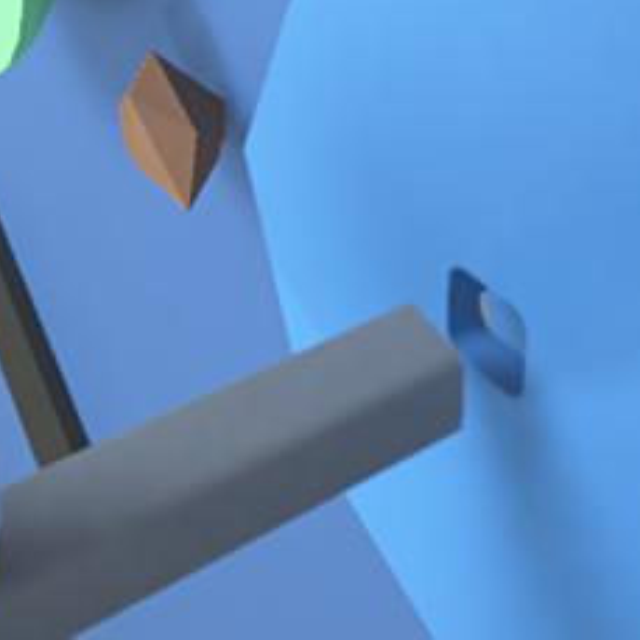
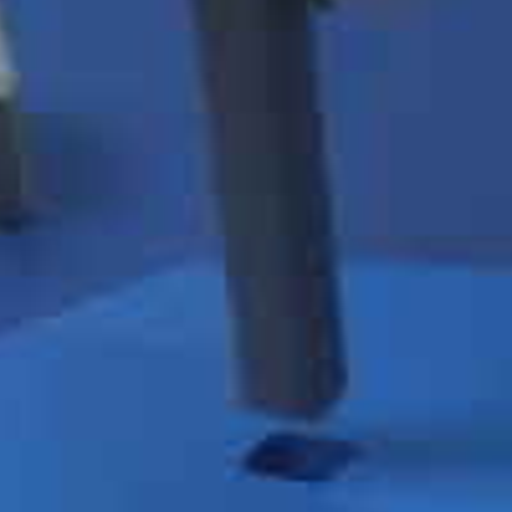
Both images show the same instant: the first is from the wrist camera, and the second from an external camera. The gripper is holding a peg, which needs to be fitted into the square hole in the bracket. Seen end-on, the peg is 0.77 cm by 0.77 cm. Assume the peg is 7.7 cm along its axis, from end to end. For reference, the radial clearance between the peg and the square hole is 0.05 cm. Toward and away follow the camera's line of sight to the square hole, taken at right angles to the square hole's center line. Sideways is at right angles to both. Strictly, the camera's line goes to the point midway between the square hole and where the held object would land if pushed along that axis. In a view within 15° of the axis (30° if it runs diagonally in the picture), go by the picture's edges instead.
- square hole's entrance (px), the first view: (485, 330)
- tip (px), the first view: (432, 365)
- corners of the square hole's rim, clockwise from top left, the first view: (449, 257), (528, 318), (522, 408), (445, 342)
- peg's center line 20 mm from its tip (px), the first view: (202, 479)
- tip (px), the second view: (295, 394)
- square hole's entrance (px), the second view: (299, 457)
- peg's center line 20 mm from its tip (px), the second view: (270, 181)
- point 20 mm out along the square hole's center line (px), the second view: (282, 237)
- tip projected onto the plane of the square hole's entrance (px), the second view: (300, 457)
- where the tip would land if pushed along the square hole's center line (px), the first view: (485, 331)
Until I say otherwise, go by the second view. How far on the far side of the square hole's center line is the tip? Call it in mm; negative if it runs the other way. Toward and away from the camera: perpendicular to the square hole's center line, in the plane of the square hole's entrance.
+0.1
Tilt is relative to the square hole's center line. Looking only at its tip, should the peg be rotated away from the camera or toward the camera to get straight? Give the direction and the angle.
Toward the camera, 7°
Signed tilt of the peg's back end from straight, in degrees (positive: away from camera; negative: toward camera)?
-7°
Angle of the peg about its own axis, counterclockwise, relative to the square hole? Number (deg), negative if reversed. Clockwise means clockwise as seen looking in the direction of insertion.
0
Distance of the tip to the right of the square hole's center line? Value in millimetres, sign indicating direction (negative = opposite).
+0.1
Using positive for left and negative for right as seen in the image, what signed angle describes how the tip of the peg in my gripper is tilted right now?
-2°
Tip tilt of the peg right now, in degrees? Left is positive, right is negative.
-2°
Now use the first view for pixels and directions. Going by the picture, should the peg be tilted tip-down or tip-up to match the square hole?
tip-up
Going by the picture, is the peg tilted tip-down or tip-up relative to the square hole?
tip-down
